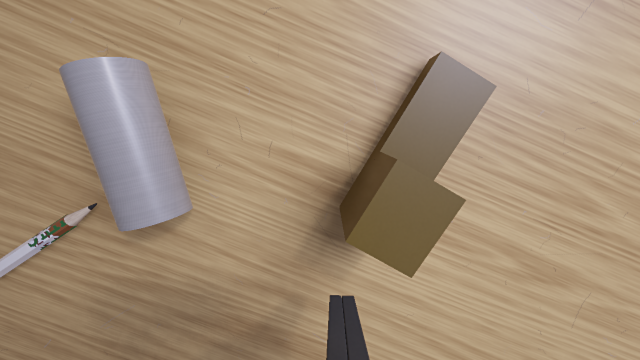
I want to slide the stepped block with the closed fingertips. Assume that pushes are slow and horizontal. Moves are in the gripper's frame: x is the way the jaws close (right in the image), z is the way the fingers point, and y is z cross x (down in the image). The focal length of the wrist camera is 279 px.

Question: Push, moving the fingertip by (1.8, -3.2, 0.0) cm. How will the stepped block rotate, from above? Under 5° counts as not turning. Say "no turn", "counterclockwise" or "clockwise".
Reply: no turn

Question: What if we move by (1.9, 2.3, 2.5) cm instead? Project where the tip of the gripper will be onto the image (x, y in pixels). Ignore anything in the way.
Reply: (368, 317)

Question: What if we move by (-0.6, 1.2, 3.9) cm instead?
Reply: (327, 285)

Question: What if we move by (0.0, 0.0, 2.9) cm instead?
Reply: (338, 276)

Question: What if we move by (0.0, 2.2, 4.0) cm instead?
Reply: (336, 299)

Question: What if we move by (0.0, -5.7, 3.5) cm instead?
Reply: (341, 181)

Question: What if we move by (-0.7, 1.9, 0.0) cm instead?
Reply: (325, 340)
